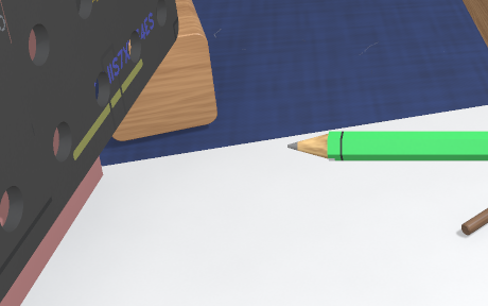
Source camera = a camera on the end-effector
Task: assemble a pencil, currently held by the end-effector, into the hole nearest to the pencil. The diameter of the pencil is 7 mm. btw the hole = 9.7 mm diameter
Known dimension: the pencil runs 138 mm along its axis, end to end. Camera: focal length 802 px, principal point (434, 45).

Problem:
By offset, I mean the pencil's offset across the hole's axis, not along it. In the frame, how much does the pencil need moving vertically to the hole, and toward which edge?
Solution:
1.0 mm, toward the top edge
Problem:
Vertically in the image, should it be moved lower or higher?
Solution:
Higher
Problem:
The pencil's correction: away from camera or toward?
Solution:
Away from the camera.
